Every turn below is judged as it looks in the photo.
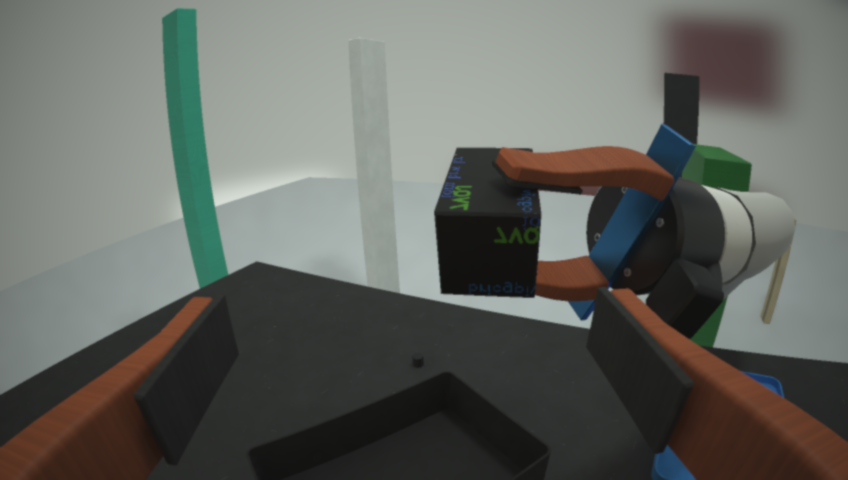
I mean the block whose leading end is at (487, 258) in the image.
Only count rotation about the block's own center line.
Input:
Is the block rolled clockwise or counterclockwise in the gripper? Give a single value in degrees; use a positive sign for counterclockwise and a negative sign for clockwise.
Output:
21

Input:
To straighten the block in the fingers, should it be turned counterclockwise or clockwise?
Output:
Clockwise
